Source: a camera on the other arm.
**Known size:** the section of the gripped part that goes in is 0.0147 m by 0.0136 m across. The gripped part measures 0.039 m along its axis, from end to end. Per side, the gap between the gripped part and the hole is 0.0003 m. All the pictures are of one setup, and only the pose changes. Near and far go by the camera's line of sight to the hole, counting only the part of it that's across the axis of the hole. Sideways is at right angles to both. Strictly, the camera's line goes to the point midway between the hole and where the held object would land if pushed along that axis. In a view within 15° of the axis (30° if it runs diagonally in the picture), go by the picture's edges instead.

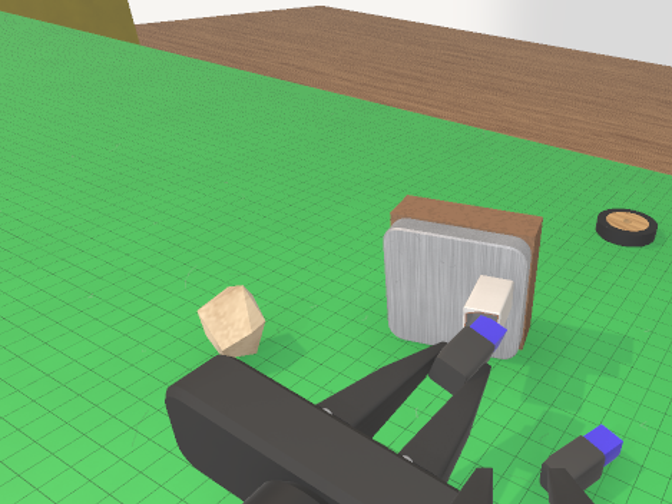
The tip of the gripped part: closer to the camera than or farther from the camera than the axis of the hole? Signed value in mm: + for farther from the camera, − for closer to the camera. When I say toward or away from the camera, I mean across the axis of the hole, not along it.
-3.4
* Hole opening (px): [481, 324]
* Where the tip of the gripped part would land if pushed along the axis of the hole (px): [492, 324]

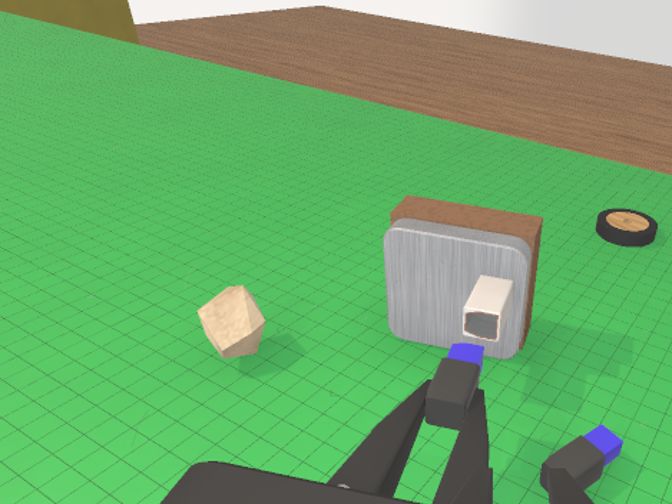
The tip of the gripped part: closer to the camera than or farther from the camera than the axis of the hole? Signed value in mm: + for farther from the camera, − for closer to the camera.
0.1
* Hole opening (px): [481, 324]
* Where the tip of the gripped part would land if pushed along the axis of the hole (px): [481, 325]

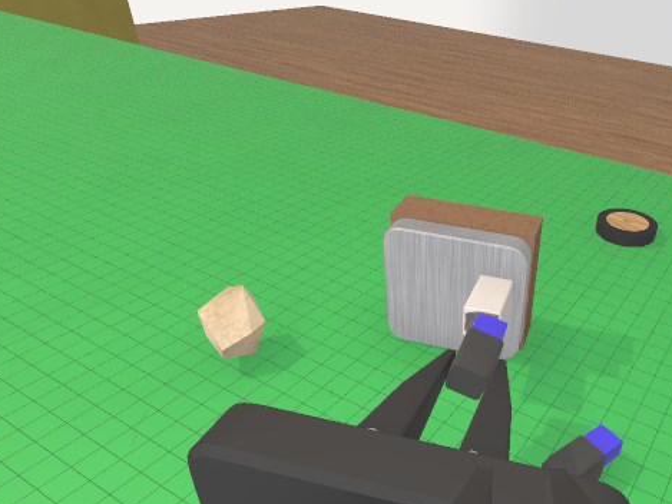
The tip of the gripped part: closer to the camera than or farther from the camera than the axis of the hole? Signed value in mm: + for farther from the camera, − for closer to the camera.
-7.0
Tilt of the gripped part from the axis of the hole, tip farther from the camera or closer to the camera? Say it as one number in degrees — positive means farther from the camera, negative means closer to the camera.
-2
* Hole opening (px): [481, 324]
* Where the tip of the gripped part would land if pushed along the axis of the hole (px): [493, 317]
